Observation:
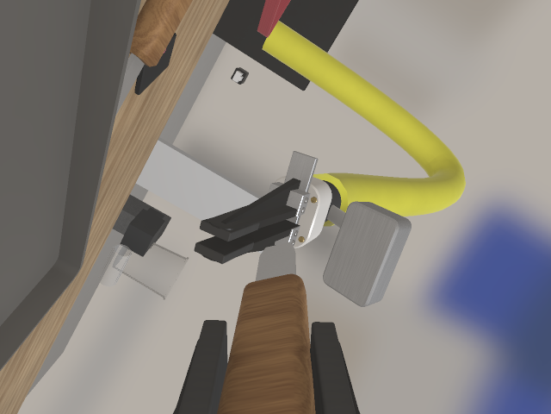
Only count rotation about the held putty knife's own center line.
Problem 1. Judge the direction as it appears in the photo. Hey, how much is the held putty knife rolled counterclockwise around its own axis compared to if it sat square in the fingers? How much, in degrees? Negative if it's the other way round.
+16
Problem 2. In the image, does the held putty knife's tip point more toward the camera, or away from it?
away
